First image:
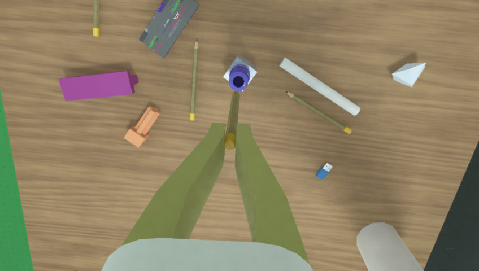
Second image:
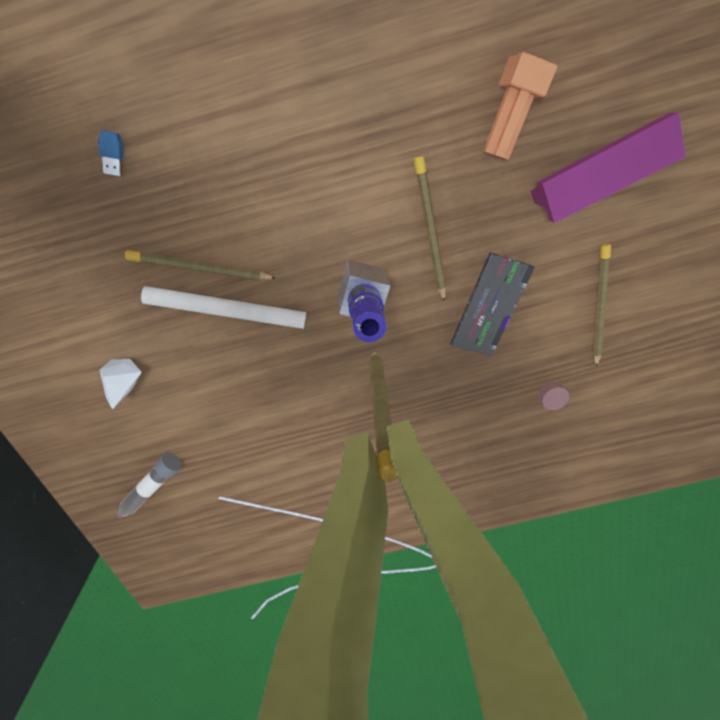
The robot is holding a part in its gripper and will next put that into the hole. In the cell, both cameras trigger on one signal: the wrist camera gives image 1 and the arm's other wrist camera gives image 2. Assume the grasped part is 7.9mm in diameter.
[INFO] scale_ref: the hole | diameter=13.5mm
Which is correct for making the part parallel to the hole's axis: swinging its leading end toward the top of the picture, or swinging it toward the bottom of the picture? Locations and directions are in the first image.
down
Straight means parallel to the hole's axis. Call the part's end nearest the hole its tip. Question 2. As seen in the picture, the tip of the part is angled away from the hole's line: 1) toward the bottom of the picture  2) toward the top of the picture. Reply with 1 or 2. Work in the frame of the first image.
2
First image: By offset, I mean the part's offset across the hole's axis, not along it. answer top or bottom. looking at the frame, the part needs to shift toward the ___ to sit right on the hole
top
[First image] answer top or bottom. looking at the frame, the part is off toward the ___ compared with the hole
bottom
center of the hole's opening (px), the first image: [238, 81]
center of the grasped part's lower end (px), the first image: [236, 90]
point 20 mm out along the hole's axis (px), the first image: [237, 85]
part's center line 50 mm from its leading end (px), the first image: [234, 107]
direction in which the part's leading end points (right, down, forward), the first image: [0.03, -0.43, 0.90]
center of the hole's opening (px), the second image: [369, 327]
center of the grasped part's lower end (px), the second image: [374, 351]
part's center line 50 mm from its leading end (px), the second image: [378, 388]
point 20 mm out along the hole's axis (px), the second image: [372, 339]
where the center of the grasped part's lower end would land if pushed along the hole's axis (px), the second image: [369, 324]
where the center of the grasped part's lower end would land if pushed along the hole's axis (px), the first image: [238, 83]
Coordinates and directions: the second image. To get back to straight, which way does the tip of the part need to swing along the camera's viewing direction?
Toward the camera
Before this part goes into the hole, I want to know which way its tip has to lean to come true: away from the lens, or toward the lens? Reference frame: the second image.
Toward the lens
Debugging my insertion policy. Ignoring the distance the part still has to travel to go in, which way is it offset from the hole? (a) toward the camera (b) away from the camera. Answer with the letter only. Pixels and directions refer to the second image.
a
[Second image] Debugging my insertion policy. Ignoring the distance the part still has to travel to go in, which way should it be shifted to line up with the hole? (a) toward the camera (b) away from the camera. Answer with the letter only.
b
